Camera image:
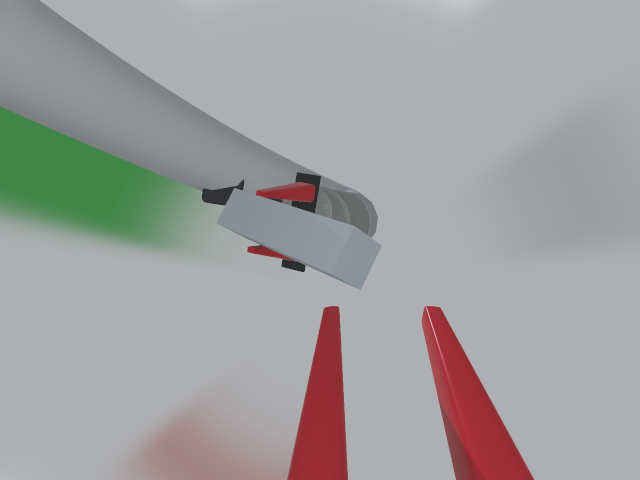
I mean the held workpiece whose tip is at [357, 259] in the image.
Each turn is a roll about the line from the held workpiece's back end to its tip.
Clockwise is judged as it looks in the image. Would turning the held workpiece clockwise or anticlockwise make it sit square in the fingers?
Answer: anticlockwise

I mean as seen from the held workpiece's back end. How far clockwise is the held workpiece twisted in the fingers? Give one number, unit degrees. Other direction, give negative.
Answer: -20

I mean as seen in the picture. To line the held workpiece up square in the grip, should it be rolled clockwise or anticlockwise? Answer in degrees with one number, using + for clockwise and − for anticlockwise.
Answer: -20
